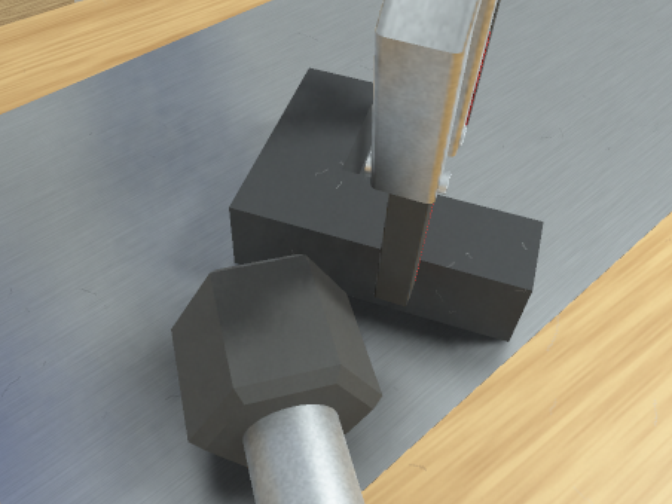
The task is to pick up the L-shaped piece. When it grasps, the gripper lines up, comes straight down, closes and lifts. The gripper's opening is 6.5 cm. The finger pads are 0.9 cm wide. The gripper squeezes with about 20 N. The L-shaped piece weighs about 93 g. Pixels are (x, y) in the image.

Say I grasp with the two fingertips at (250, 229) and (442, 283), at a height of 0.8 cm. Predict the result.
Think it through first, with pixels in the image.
Way in: a finger hits the L-shaped piece at (240, 198).
Answer: A finger hits the L-shaped piece on the way in.
